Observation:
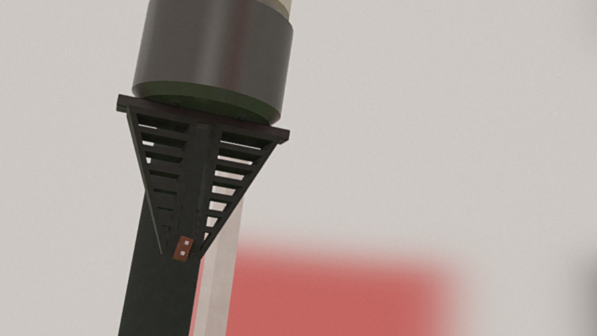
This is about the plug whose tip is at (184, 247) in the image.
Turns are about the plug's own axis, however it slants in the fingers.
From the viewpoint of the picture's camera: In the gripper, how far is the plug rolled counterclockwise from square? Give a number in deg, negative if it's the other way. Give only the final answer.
-11

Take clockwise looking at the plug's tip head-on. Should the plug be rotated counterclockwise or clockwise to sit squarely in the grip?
Counterclockwise
